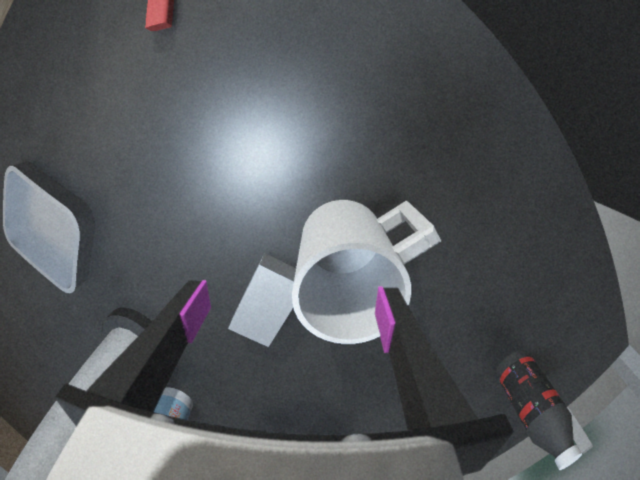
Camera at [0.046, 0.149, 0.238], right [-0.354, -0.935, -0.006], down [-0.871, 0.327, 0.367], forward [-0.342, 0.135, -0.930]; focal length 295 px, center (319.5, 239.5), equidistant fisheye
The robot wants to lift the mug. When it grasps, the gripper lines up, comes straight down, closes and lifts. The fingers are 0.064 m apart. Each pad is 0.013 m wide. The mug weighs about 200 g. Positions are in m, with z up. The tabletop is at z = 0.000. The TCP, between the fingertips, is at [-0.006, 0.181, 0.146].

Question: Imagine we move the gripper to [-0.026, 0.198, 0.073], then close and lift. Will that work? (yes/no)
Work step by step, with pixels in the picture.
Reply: Open fingertips: [240, 266] and [340, 269]
Their height above the table: 0.073 m
Way in: clear.
The fingers overlap it by 0.021 m from their tips.
Width at the pads: 0.005 m
Once gripped, the pads press on it head-on.
Weight: about 200 g
Center of mass: [353, 255], 0.037 m horizontally from the middle of where it's gripped
The pads can hold that.
Answer: yes

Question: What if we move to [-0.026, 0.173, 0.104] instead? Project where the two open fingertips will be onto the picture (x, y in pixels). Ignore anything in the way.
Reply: [267, 278] and [388, 281]

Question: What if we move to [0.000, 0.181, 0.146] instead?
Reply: [201, 281] and [371, 287]

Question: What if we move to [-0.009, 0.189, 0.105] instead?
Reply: [225, 260] and [349, 264]

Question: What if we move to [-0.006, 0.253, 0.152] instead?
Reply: [96, 334] and [209, 355]

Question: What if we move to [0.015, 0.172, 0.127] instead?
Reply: [219, 222] and [375, 225]

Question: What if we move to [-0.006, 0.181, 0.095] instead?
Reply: [240, 244] and [360, 247]

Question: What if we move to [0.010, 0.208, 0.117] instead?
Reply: [170, 249] and [297, 254]

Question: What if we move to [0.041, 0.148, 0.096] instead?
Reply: [260, 137] and [393, 141]
